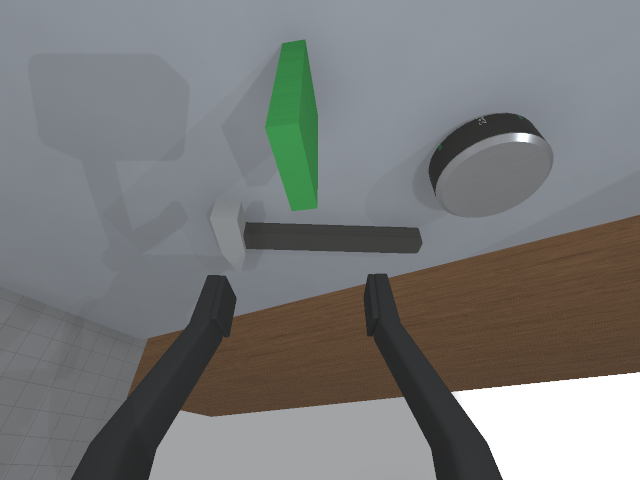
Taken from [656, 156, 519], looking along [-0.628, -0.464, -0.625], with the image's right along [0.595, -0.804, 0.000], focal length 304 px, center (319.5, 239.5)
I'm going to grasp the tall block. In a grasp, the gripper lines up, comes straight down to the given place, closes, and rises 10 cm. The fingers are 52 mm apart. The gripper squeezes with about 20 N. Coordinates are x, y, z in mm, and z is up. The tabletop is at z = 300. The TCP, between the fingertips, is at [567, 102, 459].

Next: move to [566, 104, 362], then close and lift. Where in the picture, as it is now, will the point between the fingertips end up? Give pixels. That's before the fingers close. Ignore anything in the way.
[301, 141]

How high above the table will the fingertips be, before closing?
62 mm

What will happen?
It's held firmly, and lifts cleanly.
